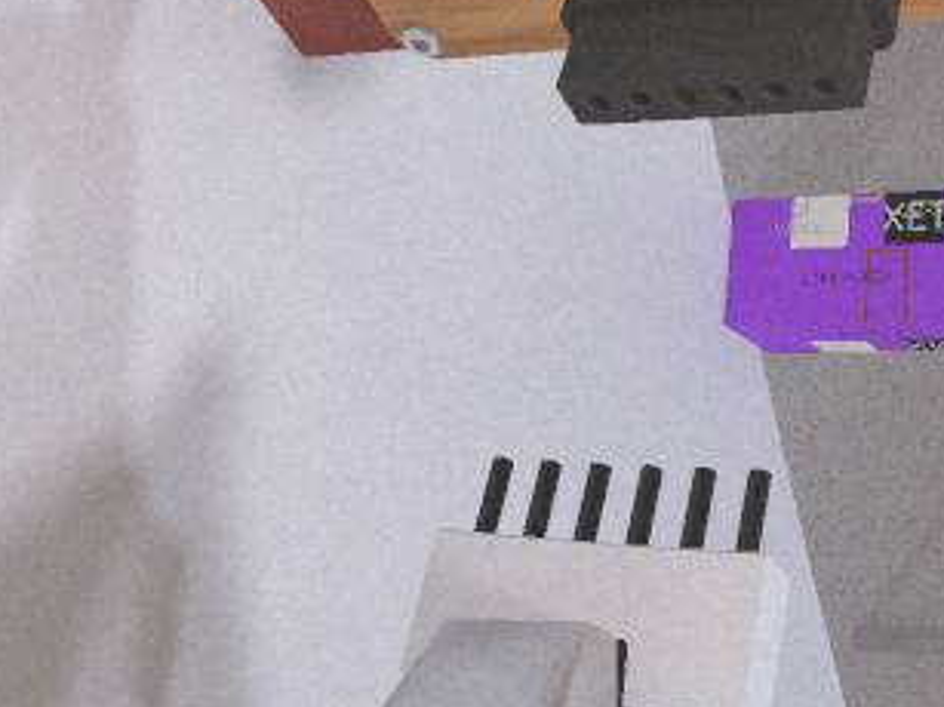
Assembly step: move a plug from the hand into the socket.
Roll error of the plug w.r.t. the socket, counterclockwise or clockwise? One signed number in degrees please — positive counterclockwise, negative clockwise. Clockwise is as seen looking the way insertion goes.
-1

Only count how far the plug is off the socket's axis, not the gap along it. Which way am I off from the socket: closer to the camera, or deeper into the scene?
Deeper into the scene.

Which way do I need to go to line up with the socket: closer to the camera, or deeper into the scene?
Closer to the camera.
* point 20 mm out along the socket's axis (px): x=666, y=261
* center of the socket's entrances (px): x=706, y=96

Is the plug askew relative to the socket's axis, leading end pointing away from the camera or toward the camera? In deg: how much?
0°
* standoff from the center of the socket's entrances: 40.5 mm
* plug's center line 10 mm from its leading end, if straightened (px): x=603, y=571
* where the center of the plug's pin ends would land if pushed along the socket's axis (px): x=709, y=111
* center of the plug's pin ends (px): x=626, y=468
